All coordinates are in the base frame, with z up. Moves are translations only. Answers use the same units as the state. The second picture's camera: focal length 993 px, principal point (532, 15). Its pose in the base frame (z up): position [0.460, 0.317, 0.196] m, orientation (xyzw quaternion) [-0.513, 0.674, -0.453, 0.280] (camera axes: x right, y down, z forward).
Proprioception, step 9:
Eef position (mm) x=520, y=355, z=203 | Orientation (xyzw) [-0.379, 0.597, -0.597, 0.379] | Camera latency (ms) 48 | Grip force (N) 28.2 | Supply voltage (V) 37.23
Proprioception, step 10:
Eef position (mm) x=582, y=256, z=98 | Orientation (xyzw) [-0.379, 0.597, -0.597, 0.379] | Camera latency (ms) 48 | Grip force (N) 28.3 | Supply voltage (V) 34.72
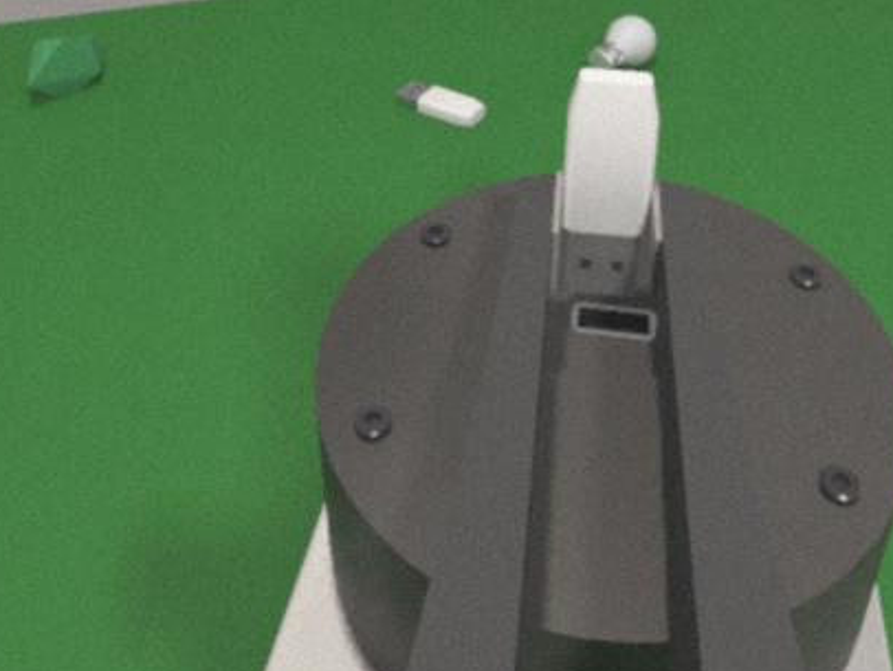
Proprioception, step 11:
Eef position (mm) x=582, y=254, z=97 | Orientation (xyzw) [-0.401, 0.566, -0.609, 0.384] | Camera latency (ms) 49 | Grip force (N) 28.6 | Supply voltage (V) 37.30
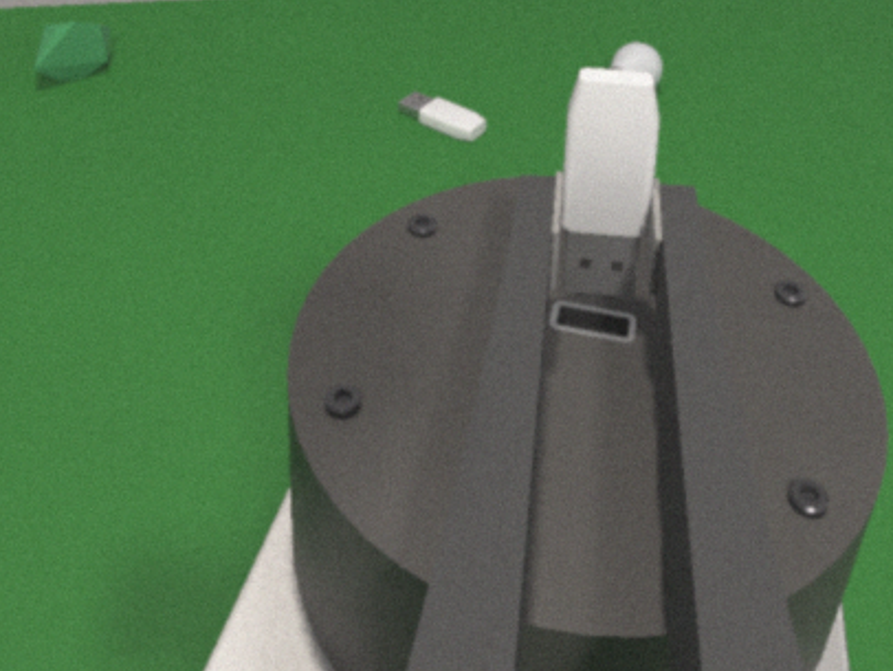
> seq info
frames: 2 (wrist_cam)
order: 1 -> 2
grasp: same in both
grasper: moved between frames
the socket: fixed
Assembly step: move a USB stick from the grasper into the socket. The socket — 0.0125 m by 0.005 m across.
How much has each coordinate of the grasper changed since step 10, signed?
x=0, y=-2, z=-1
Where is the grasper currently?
x=582, y=254, z=97
